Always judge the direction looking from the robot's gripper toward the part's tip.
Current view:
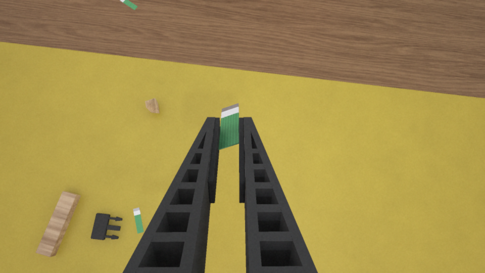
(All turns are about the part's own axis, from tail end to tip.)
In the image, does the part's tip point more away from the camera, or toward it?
Away
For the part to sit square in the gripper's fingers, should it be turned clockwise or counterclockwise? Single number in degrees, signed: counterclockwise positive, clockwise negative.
-21
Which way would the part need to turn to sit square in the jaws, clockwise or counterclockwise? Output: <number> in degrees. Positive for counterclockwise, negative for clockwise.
-21
